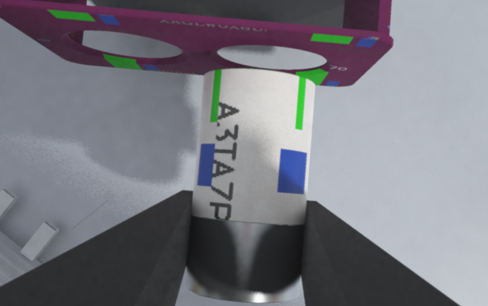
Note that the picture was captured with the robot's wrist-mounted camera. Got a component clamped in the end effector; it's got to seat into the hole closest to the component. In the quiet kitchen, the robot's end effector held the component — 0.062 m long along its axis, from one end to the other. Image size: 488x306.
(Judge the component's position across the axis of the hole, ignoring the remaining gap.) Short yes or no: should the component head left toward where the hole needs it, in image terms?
No
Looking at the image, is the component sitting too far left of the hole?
Yes
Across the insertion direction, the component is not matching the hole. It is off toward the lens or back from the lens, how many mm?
Toward the lens, 6.2 mm.
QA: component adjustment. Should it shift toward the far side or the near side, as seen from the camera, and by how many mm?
Far side, 6.2 mm
